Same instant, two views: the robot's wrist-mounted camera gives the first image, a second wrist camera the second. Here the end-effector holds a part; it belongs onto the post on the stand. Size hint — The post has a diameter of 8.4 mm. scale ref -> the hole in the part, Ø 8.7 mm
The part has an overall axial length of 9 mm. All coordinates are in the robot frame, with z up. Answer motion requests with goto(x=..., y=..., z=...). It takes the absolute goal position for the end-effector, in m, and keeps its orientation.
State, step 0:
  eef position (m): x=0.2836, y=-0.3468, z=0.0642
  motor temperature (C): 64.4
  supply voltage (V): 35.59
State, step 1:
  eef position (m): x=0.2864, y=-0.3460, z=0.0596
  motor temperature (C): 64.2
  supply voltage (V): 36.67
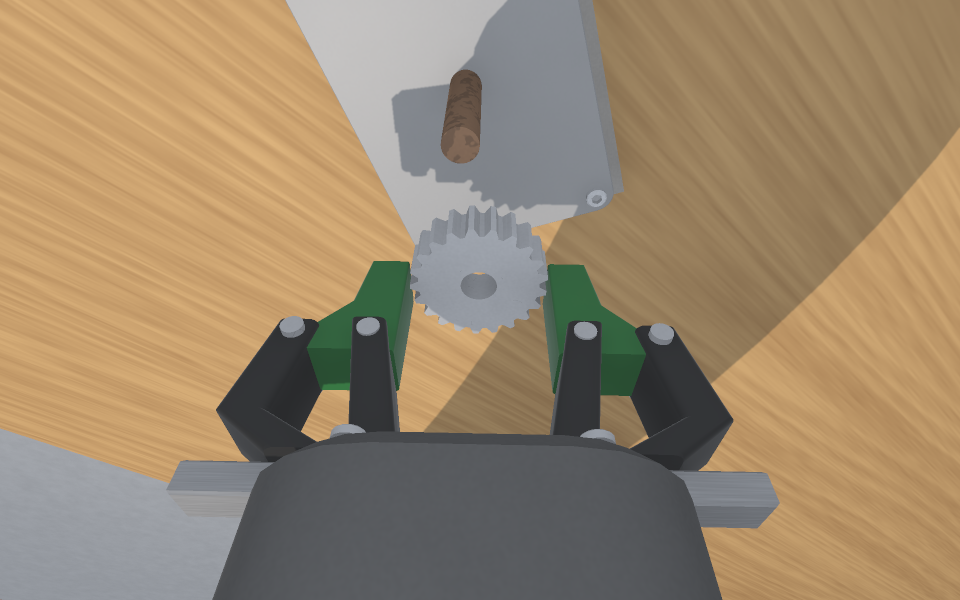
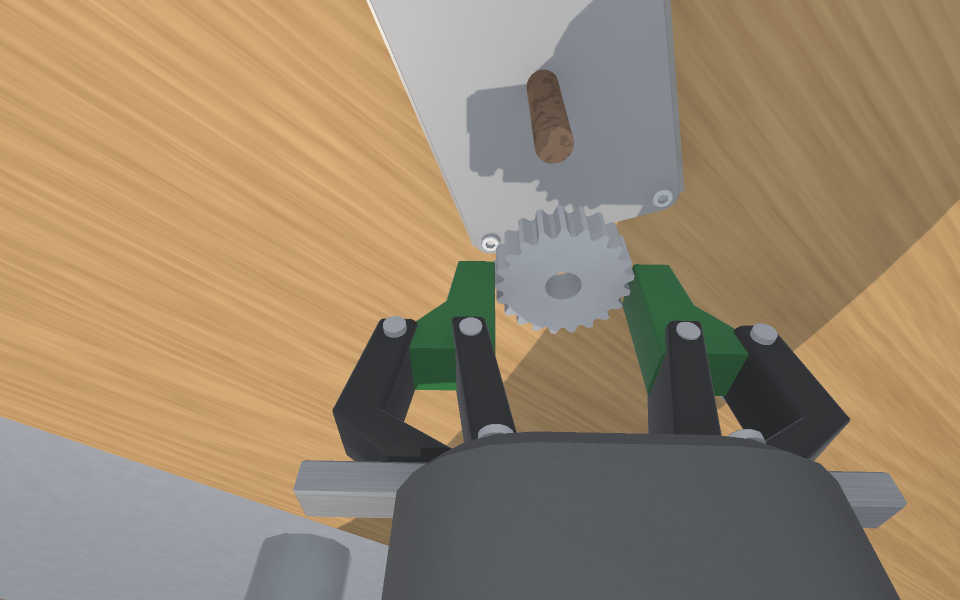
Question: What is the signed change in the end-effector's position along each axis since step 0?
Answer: x=0.0028, y=0.0008, z=-0.0046
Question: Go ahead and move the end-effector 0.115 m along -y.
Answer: goto(x=0.2864, y=-0.4610, z=0.0596)
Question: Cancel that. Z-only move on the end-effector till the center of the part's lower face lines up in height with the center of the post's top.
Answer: goto(x=0.2864, y=-0.3460, z=0.0576)
